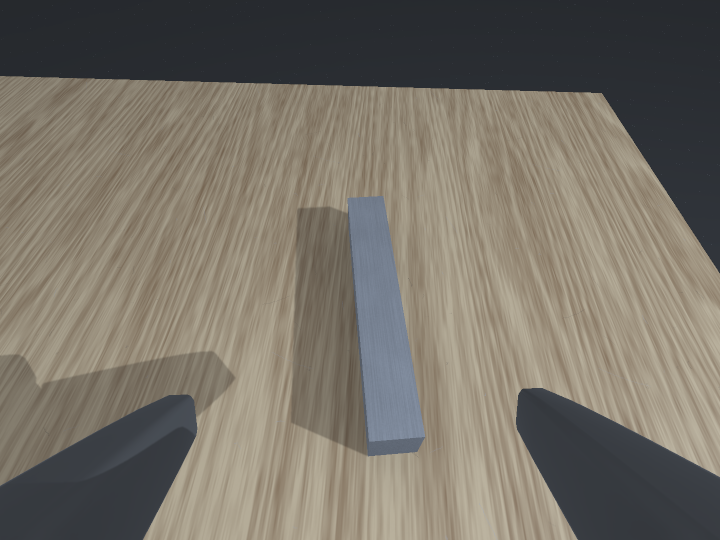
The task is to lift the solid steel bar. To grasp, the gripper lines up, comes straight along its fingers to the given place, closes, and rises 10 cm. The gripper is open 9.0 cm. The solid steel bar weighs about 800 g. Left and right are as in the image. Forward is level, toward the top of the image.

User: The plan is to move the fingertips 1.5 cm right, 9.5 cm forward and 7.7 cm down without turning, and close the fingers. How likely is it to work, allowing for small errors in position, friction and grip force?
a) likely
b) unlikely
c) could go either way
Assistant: a

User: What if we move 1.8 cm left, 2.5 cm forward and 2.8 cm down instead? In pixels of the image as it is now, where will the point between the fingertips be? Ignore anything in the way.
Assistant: (311, 365)

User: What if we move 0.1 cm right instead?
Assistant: (362, 411)

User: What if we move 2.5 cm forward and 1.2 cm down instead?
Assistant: (357, 349)

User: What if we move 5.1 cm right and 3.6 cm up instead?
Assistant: (604, 357)
